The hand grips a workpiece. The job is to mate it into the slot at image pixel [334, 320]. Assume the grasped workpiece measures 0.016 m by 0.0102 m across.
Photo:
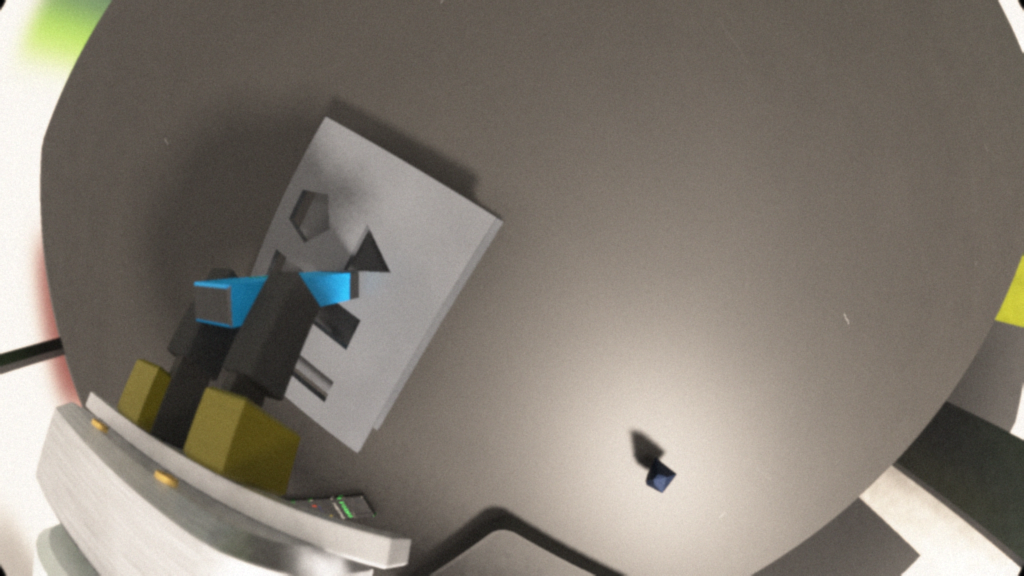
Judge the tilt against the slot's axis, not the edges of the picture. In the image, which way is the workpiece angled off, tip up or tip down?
Tip down
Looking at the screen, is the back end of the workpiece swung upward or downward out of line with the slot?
upward
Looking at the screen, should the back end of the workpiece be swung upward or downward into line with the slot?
downward
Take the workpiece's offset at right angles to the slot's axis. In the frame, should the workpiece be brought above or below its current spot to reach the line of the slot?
Below
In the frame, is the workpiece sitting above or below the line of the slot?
Above
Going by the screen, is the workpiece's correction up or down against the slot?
The correction is down on the screen.
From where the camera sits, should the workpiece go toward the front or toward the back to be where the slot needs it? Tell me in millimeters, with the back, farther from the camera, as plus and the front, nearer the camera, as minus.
+11 mm
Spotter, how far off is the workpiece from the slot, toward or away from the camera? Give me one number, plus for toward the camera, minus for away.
+11 mm
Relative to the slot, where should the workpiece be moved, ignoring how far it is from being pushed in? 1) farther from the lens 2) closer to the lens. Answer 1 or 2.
1
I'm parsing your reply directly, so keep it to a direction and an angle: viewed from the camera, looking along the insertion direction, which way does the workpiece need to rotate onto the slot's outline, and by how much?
clockwise 30°
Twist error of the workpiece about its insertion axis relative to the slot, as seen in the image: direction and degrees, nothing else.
counterclockwise 30°
